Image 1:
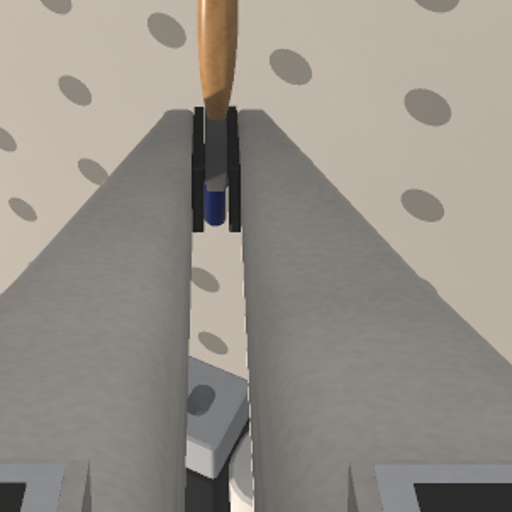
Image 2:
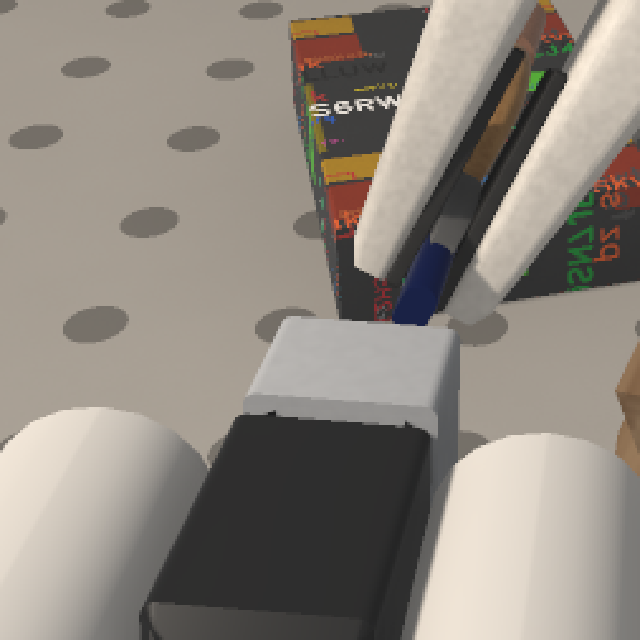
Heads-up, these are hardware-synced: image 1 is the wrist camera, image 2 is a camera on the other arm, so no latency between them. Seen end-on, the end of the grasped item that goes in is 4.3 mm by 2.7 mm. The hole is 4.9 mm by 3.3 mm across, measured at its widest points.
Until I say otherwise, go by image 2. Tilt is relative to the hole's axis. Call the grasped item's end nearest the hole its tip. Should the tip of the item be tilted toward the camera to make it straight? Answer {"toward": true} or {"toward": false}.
{"toward": false}
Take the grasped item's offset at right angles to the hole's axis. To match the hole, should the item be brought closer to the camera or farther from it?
Closer
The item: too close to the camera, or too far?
Too far
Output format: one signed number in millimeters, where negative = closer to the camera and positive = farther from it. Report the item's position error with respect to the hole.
10
